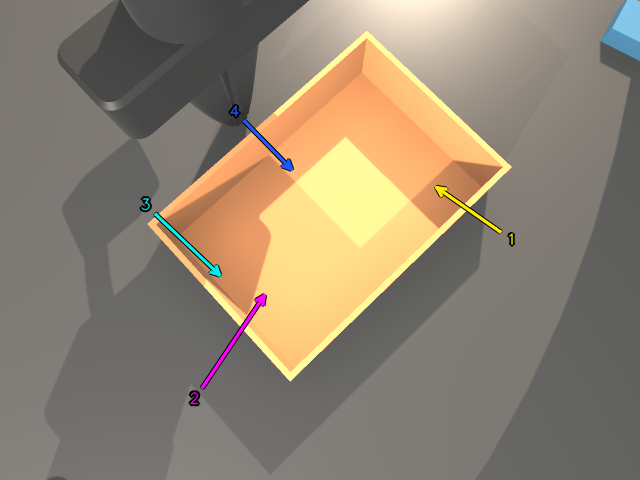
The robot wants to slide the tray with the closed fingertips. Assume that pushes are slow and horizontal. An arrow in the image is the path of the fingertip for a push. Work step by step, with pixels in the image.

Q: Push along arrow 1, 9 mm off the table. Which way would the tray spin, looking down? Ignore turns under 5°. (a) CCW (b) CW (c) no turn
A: Center of mass: (330, 207)
Path: (500, 231) to (437, 187)
Looking along the push, its line passes 62 mm right of the center of mass.
Pushing on the right turns it counterclockwise.
Answer: a
